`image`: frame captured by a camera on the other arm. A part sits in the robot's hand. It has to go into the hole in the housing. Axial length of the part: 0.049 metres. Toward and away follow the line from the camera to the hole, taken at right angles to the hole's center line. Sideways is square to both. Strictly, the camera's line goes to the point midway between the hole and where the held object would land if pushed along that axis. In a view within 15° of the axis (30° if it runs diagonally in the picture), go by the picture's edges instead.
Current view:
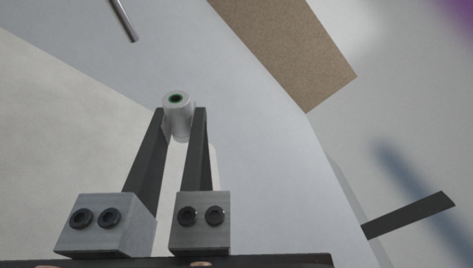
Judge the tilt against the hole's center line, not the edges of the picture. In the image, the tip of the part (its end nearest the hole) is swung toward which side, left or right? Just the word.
right
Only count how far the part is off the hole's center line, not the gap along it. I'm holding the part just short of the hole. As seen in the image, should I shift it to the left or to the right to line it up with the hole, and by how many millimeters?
To the right, 8.2 mm
